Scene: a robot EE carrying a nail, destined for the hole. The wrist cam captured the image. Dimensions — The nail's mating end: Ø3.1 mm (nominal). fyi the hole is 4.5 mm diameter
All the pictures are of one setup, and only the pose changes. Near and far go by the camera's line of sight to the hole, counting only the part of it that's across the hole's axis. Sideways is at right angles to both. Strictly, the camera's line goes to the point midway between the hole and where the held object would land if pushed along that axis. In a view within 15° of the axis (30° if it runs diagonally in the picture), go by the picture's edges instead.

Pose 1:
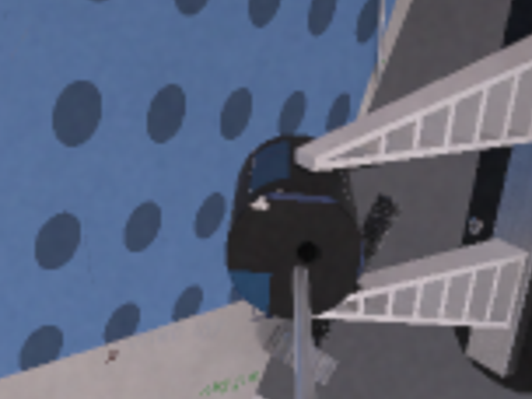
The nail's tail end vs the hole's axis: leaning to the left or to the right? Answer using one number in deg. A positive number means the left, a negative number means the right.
0
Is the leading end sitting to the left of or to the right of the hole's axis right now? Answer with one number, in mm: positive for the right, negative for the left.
-1.7
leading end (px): [300, 264]
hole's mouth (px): [308, 253]

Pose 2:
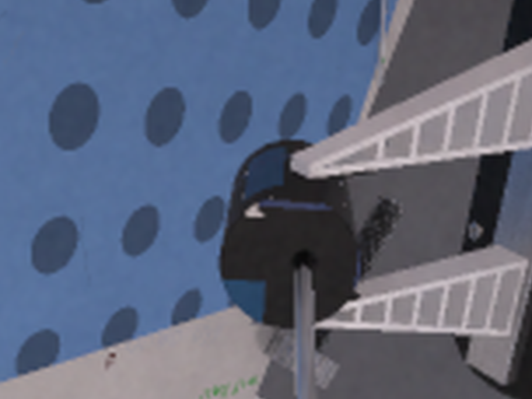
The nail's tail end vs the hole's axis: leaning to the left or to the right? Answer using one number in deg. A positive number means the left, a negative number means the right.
0
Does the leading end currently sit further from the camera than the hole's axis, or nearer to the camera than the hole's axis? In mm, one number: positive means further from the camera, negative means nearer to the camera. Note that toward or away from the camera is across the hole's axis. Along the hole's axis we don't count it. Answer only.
0.0
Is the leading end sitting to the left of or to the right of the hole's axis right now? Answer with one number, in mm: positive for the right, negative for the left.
0.0
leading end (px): [303, 264]
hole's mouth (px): [303, 262]

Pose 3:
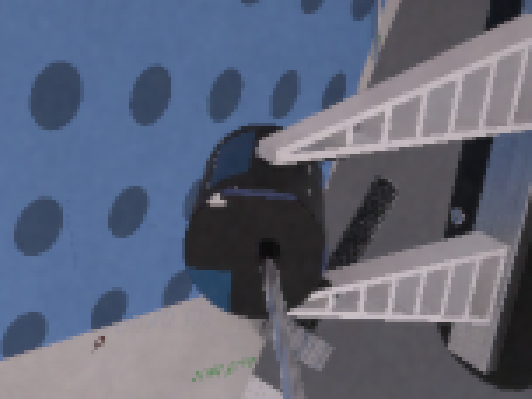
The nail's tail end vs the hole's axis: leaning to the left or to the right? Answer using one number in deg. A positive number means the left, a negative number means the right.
-7
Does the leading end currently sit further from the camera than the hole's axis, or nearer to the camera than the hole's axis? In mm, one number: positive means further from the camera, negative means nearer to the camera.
+1.4
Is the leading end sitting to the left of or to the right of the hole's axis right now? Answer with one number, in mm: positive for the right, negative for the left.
-0.2
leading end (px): [267, 258]
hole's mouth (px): [268, 250]

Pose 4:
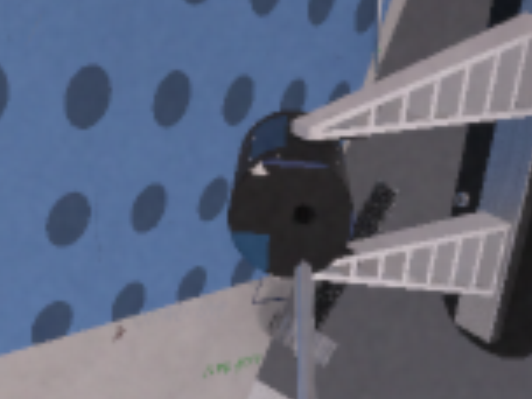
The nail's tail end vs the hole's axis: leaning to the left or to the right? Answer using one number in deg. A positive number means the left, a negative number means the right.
0
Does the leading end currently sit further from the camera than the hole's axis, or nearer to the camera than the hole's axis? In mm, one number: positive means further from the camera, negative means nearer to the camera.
0.0
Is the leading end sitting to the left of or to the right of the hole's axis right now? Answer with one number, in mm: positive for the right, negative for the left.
-0.1
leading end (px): [303, 260]
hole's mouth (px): [303, 216]

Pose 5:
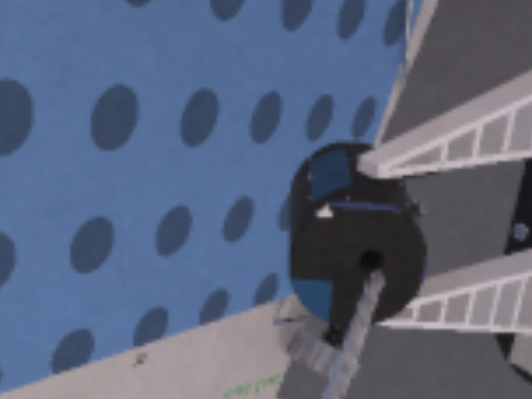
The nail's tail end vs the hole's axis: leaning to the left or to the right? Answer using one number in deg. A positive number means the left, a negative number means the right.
+13
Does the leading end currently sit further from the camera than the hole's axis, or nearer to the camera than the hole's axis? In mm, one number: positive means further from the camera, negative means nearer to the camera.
-0.3
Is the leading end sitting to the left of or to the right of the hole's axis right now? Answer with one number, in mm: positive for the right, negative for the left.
+1.3
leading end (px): [379, 270]
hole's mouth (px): [371, 261]

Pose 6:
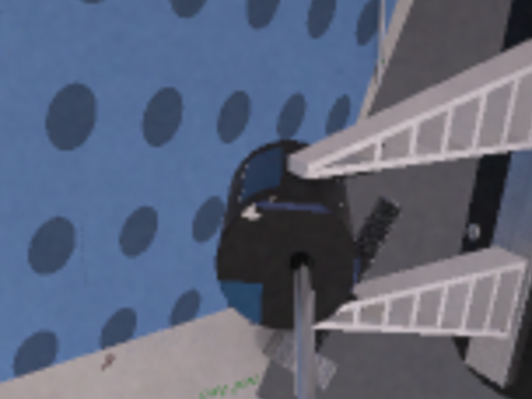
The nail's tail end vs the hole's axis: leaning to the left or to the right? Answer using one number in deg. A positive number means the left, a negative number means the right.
0
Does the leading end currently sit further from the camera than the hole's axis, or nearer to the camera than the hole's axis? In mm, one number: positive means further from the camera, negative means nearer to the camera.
+0.2
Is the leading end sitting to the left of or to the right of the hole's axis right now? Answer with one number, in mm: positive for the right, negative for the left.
+0.6
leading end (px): [303, 264]
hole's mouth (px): [300, 263]

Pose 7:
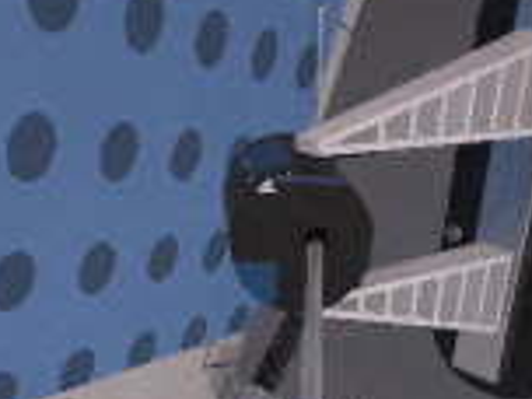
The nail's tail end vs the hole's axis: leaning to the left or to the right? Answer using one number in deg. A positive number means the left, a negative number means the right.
+12
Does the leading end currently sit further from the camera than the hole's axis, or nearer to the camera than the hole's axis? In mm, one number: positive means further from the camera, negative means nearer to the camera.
-0.4
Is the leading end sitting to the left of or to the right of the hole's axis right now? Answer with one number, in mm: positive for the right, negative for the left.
-0.1
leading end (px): [315, 238]
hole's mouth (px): [316, 239]

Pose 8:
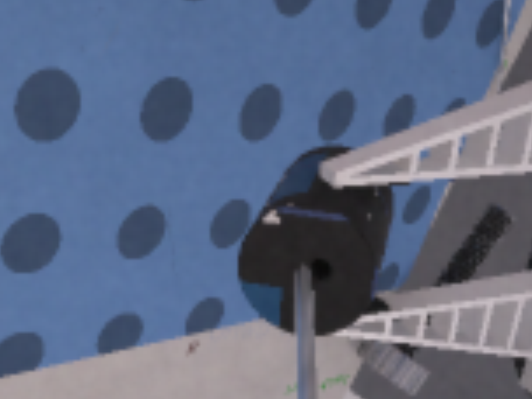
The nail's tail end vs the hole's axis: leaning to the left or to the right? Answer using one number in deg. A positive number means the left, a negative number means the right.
-10
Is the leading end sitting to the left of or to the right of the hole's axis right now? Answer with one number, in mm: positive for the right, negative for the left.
-3.5
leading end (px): [303, 264]
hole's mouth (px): [319, 270]
